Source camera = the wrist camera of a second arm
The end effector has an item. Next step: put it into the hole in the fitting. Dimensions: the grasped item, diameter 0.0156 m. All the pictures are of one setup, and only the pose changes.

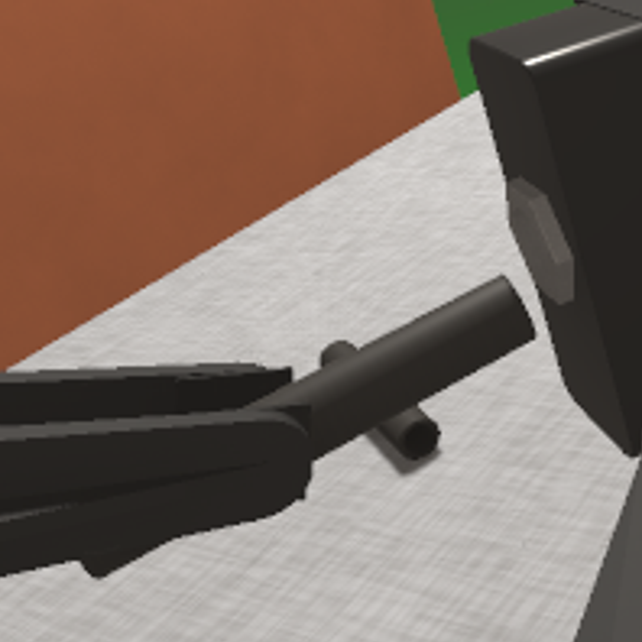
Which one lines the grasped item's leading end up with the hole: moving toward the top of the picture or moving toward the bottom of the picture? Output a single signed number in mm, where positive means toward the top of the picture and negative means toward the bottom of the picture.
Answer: 11.4

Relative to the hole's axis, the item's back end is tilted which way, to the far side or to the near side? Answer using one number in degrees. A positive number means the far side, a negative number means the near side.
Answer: 2
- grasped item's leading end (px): [518, 306]

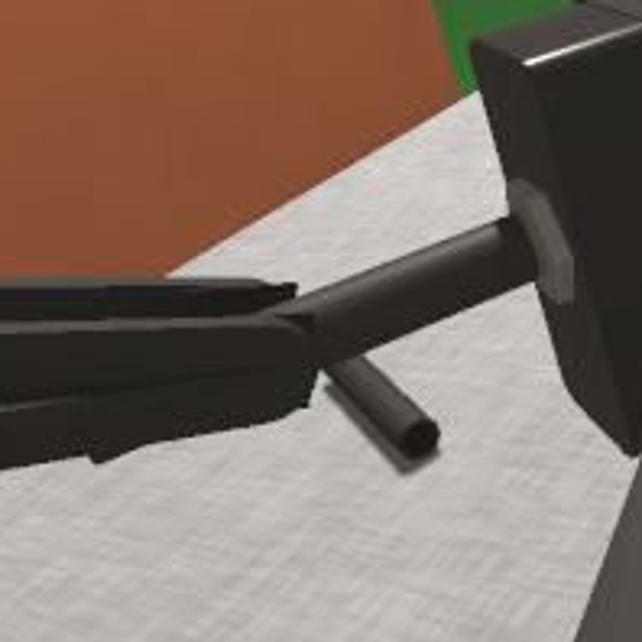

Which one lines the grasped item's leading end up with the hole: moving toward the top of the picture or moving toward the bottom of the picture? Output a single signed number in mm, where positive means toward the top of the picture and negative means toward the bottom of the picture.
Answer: 0.0

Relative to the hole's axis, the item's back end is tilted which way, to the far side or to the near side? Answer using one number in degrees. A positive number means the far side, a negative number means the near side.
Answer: 0
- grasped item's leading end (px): [524, 246]

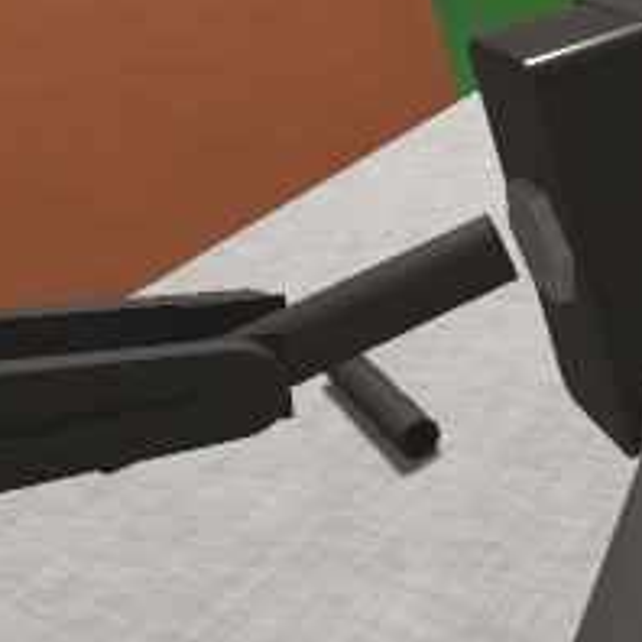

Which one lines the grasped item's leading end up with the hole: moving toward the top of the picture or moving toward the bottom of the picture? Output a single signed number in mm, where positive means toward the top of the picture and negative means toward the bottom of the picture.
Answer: -1.9

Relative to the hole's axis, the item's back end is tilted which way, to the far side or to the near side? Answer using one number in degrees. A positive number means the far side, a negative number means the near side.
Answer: 16
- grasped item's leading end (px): [502, 245]

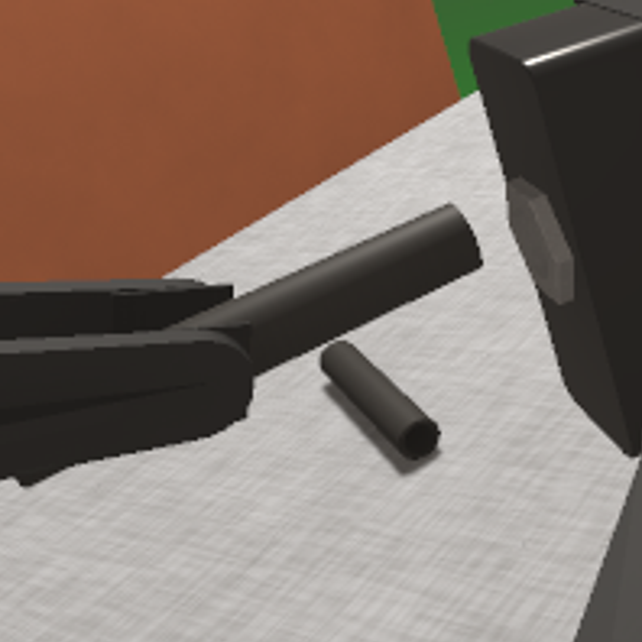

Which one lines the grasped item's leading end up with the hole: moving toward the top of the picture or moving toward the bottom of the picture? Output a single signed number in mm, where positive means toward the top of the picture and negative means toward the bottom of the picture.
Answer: -7.0

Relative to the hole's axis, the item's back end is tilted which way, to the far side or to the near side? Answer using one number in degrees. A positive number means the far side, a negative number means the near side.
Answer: -4
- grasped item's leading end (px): [464, 235]

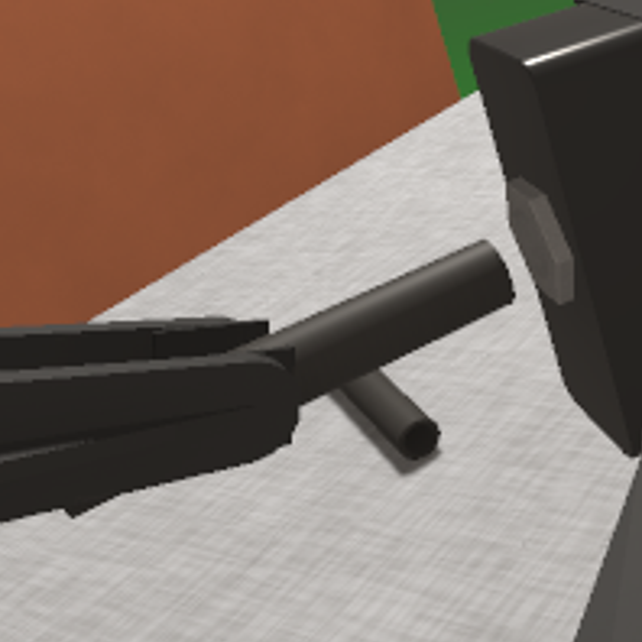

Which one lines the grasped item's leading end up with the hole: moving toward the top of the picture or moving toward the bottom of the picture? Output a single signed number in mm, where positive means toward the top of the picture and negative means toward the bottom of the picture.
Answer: 2.7

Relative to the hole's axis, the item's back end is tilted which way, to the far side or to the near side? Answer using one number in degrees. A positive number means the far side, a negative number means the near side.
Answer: -6
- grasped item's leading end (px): [496, 271]

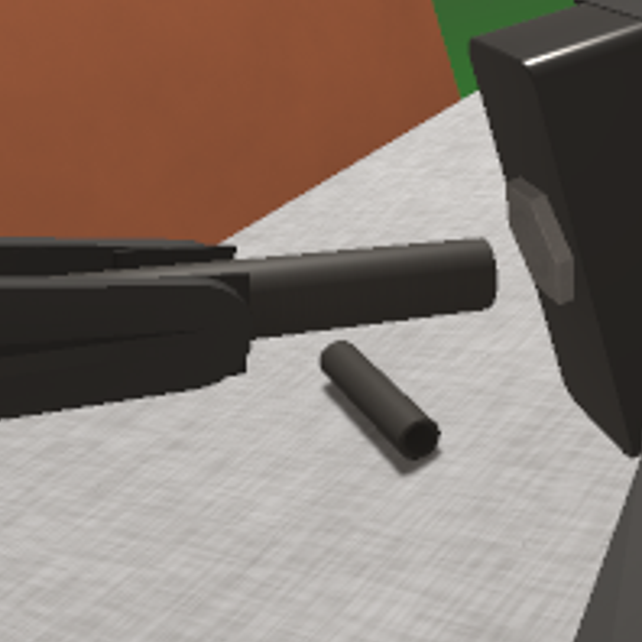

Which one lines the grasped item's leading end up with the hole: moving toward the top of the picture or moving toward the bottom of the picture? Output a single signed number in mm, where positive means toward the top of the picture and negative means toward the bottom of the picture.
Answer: 2.1

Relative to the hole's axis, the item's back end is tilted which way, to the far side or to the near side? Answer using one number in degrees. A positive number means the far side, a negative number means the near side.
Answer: -9
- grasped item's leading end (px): [484, 273]

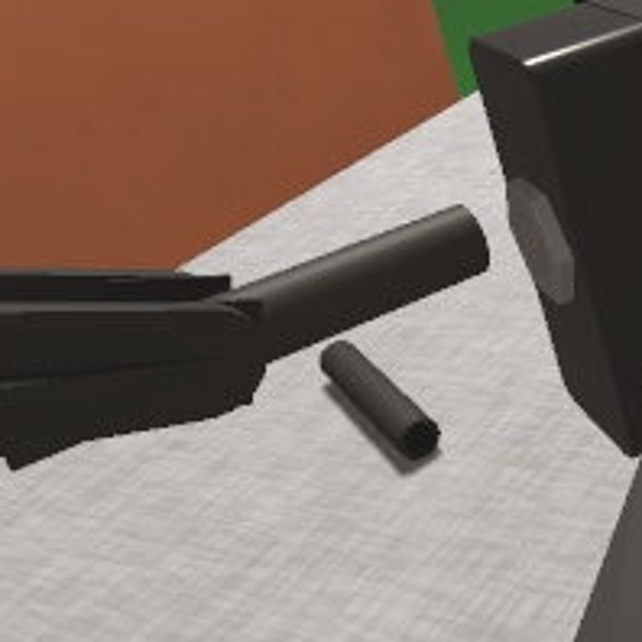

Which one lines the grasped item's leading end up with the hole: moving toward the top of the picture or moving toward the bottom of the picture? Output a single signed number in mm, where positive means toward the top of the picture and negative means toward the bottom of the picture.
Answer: -5.9

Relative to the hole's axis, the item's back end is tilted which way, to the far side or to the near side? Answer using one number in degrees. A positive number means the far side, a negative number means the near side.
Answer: -10
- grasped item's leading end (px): [470, 238]

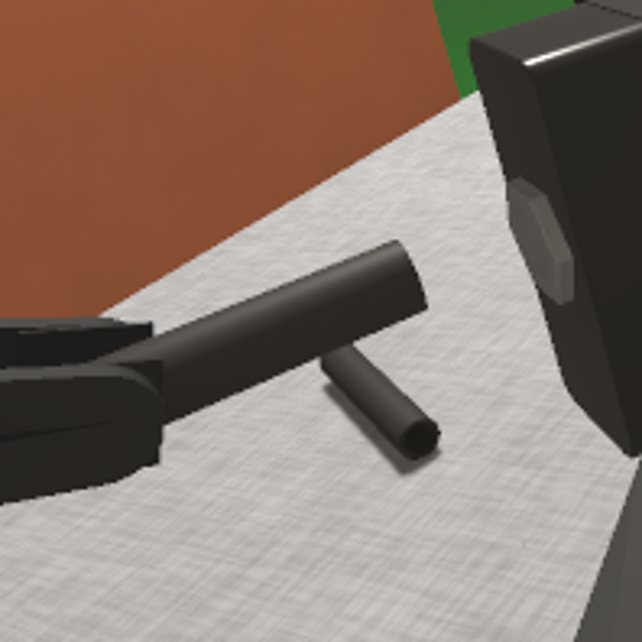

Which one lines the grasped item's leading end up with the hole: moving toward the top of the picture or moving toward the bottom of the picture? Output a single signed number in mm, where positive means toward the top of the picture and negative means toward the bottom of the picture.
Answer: -3.4

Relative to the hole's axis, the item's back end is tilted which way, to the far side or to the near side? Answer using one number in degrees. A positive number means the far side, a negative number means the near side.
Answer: -3
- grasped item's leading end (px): [410, 275]
